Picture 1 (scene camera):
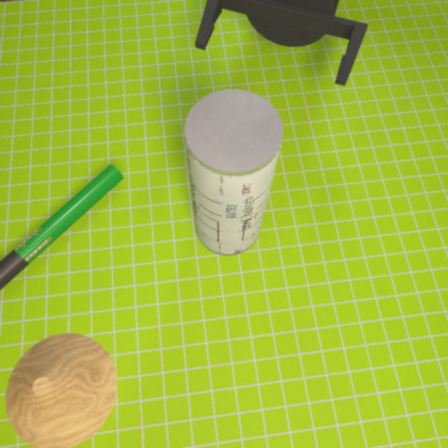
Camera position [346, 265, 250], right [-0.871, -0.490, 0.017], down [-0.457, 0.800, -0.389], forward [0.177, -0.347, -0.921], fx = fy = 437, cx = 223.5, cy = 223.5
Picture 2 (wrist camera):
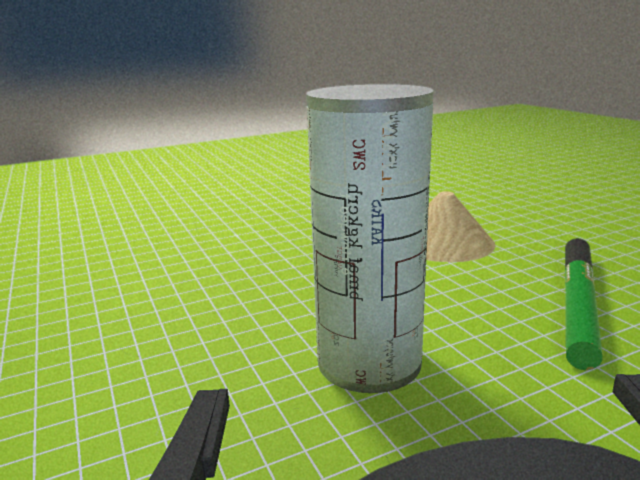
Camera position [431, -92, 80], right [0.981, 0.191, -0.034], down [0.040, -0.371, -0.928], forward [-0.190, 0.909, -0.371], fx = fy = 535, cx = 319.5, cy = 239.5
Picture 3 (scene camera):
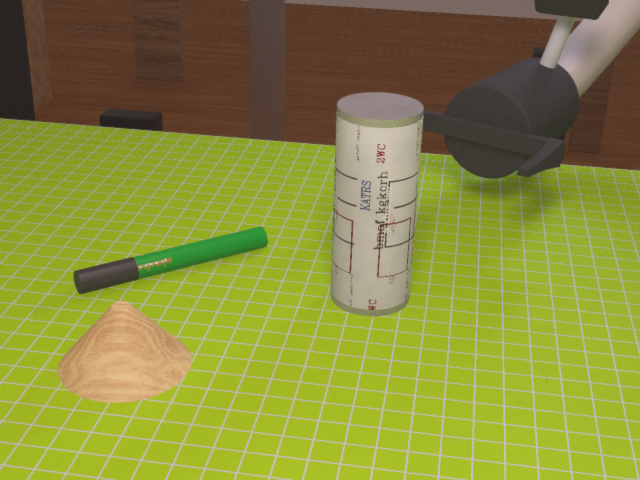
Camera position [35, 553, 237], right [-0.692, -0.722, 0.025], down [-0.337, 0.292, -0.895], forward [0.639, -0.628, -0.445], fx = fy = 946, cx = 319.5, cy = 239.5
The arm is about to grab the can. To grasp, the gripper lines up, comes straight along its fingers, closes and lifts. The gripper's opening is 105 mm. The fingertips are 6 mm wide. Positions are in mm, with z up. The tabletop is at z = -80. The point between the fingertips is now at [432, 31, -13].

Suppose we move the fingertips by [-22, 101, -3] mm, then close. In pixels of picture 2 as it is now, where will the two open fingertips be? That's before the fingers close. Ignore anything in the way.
[260, 256] and [491, 247]

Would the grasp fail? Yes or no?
No

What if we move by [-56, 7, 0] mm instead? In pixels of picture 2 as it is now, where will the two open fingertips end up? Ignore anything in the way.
[63, 364] and [408, 352]

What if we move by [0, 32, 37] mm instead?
[254, 228] and [600, 215]

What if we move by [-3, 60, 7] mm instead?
[276, 277] and [559, 267]
